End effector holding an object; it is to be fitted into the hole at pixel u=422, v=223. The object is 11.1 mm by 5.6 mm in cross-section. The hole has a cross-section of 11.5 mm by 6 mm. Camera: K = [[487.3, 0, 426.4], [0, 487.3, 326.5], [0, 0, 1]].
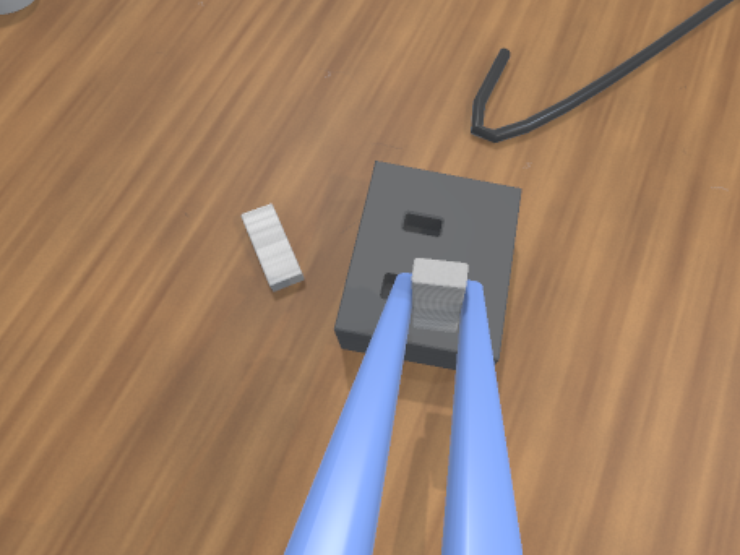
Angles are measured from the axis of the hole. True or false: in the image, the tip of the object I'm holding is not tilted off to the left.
True

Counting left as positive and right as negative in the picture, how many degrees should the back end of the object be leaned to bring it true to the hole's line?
-3.2°

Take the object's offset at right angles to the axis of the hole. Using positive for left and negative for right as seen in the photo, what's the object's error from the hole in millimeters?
-7.9 mm

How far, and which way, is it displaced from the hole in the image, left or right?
7.9 mm right

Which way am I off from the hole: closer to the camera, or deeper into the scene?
Closer to the camera.
